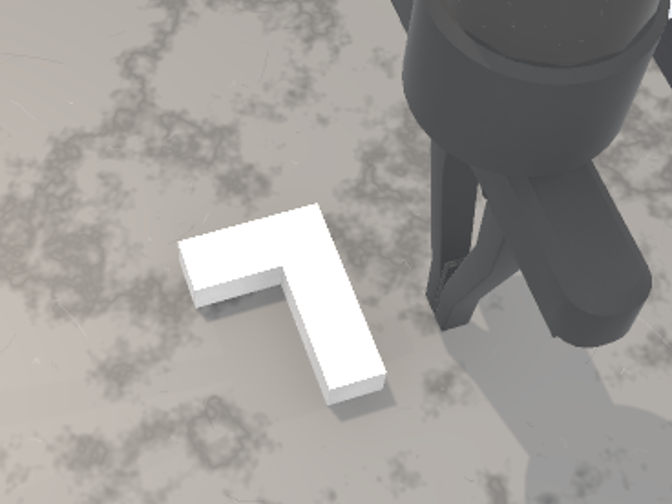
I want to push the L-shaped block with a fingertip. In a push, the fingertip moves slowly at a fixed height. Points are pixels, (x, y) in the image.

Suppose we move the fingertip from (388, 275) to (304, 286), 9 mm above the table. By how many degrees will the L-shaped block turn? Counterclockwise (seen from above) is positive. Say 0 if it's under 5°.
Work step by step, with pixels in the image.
In the image, it goes mostly left.
The center of mass is at (292, 289).
The push's line passes through the center of mass.
Pushing left, through the center of mass, slides it with almost no turn.
Answer: 0
